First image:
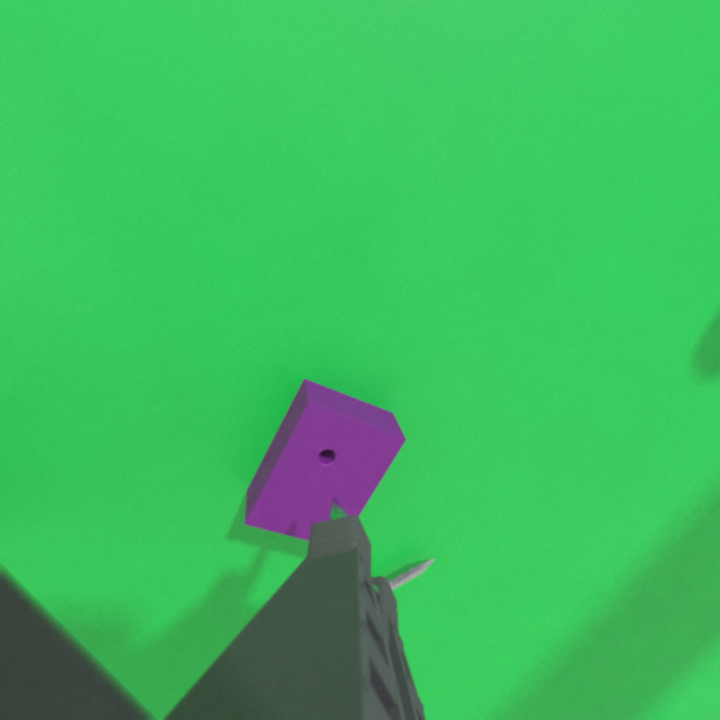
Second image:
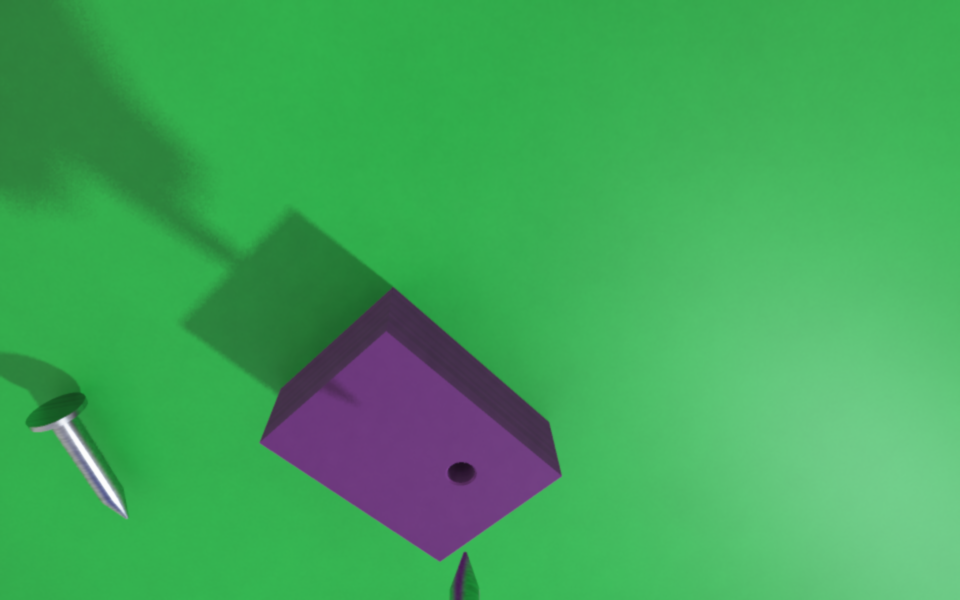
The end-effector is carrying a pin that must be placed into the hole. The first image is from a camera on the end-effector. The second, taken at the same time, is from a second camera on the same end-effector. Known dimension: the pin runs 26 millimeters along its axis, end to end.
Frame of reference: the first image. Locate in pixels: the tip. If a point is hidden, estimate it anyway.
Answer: [334, 498]

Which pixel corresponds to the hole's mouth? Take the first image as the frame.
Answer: [327, 457]

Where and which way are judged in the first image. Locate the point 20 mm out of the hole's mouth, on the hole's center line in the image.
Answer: [337, 510]

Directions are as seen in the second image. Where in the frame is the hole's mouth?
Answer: [461, 473]

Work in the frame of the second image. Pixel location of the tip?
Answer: [465, 553]

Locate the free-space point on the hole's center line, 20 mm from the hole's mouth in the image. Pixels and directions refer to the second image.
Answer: [464, 577]

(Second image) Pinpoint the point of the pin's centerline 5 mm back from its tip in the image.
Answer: [464, 583]

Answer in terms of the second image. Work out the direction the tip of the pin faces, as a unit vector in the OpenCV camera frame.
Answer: [-0.02, -0.47, 0.88]

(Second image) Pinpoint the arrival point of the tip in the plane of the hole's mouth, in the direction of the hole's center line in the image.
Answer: [462, 473]

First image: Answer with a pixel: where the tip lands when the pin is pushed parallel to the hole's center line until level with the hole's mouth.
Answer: [326, 457]
